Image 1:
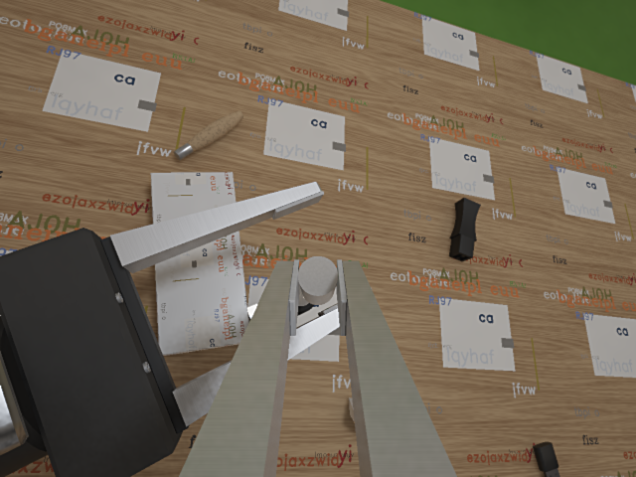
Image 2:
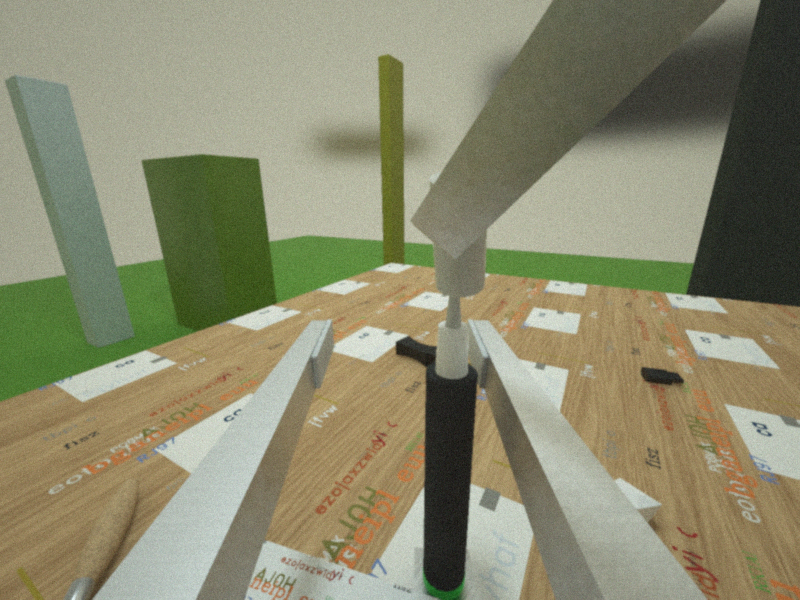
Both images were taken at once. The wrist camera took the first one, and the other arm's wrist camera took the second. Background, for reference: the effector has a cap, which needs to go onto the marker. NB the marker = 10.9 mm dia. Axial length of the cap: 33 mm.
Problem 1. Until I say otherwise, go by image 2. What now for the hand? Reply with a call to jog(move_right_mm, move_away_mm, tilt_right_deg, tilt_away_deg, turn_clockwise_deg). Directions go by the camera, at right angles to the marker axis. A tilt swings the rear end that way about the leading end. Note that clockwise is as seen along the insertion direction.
jog(-1.6, 0.5, 3, 17, 0)
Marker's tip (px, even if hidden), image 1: x=315, y=286
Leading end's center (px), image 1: x=318, y=288
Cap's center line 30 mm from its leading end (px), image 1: x=318, y=277
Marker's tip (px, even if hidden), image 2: x=454, y=293
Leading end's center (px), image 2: x=459, y=284
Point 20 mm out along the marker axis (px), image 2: x=457, y=229
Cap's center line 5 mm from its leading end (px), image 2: x=459, y=270
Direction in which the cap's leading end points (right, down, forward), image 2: [0.11, 0.82, 0.56]
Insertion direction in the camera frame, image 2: [0.01, 0.95, 0.31]
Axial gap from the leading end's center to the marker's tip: 3.1 mm
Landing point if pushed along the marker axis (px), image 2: x=459, y=294
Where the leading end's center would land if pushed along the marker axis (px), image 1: x=316, y=289
